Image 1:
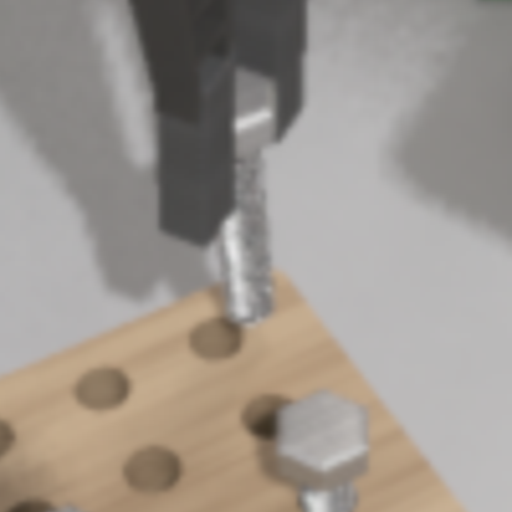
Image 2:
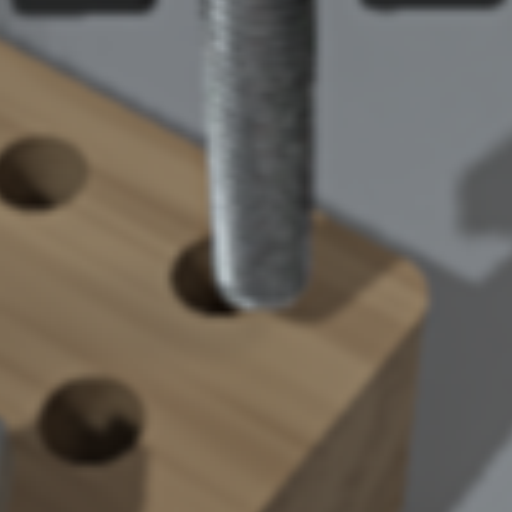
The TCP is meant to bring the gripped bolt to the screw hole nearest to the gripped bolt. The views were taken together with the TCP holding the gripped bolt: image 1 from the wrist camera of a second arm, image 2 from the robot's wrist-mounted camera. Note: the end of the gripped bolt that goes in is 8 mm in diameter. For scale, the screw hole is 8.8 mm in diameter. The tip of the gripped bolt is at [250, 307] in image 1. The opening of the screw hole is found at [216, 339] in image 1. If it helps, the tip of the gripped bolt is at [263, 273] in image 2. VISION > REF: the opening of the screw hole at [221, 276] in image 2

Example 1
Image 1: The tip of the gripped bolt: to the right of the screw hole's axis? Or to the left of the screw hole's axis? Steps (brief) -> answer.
Tip at [250, 307], screw hole at [216, 339]
Gap along the axis ≈ 6.1 mm
Pushed straight in, it lands at [253, 332]
Its miss has a component of 37.4 px to the right
Scale that way ≈ 6.36 px/mm
Offset = 37.4 / 6.36 = 5.9 mm
Answer: Right
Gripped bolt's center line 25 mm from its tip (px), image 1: [238, 194]
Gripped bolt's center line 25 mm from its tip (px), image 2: [259, 35]
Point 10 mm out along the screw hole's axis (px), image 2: [218, 195]
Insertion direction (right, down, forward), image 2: [0.01, 0.47, 0.88]
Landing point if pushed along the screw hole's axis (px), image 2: [264, 320]
